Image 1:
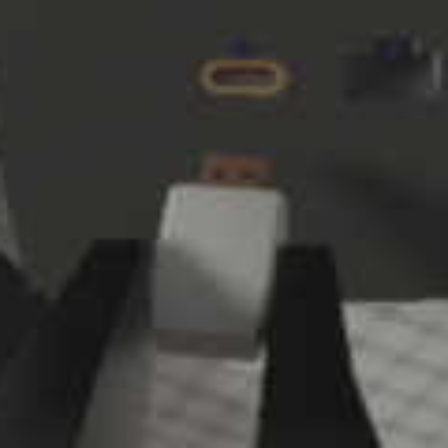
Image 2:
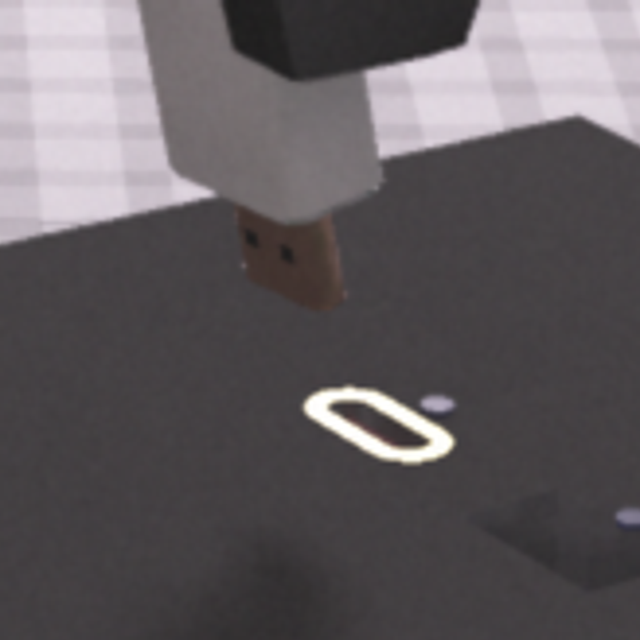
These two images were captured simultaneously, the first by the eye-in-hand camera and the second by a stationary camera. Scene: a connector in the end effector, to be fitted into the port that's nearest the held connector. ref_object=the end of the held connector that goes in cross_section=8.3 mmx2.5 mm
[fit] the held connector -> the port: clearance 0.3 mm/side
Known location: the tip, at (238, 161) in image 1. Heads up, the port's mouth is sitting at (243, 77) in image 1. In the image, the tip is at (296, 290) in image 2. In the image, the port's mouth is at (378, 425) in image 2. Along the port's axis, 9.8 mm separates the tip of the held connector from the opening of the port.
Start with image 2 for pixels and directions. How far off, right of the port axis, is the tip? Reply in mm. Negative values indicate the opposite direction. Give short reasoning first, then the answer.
Tip at (296, 290), port at (378, 425)
Gap along the axis ≈ 9.8 mm
Pushed straight in, it lands at (292, 444)
Its miss has a component of 85.0 px left
Scale that way ≈ 16.79 px/mm
Offset = 85.0 / 16.79 = 5.1 mm
So: -5.1

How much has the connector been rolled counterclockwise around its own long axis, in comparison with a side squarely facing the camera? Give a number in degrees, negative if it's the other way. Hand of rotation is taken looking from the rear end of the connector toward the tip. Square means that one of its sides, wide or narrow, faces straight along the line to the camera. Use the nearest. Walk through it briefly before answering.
Across its tip, its midline runs from (278, 298) to (313, 282)
Square to the camera, that would run from (275, 294) to (317, 286)
So it's rolled about 31° counterclockwise
So: +31

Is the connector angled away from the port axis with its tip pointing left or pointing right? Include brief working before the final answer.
Tip at (296, 290)
10 mm back along its center line: (267, 132)
If it were straight, that would be at (300, 128)
The difference has a component of 32.1 px left
At about 17.45 px/mm, that's 32.1 / 17.45 = 1.8 mm
Its rear end leans asin(1.8 / 10) = 10° that way, so its tip points right
So: right

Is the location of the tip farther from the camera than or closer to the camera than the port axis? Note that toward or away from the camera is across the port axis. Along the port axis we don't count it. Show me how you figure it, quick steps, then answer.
Image 2: tip at (296, 290), port at (378, 425)
Image 1: tip at (238, 161), port at (243, 77)
Let g be the gap along the axis, d the offset away from image 2's camera, and s the offset to the right in image 2
s ≈ -5.1 mm
In image 2 it looks 7.7 mm out along the axis: 0.92 g + 0.4 d = 7.7
In image 1 it looks 0.7 mm across the axis (right is positive): -0.89 d + 0.45 s = 0.7
Solving: g = 9.8 mm, d = -3.4 mm
So: closer

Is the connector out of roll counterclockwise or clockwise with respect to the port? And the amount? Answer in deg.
0°

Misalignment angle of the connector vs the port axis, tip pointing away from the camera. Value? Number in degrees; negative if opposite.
+3
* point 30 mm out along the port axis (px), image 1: (223, 236)
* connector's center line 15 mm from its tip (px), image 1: (220, 257)
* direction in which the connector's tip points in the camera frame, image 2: [0.14, 0.82, 0.55]
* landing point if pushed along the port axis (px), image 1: (244, 114)
